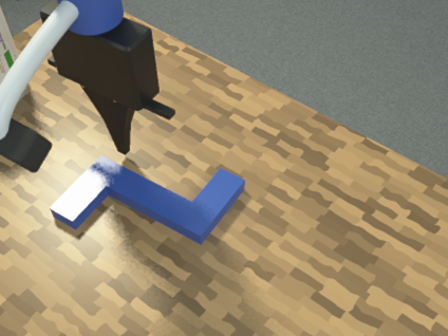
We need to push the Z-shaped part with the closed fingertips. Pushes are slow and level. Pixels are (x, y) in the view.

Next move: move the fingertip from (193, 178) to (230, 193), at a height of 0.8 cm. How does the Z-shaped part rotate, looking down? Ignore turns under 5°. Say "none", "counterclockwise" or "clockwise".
clockwise
